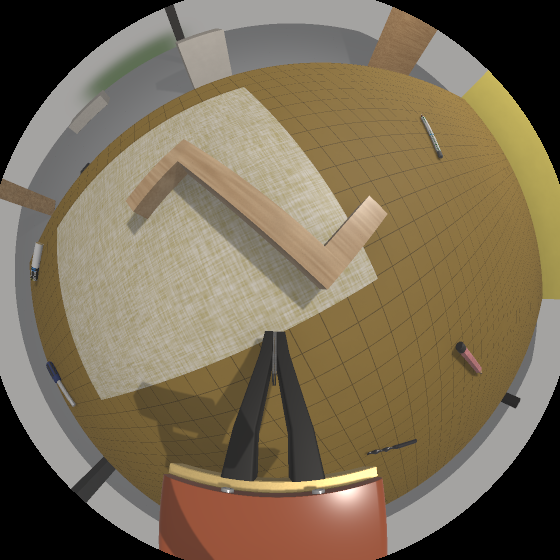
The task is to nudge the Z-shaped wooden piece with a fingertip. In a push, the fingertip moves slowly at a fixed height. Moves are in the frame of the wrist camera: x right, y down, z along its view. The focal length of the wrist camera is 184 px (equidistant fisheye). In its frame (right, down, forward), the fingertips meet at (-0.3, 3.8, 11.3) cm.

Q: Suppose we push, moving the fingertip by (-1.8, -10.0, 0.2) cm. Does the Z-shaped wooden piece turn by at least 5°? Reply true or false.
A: true
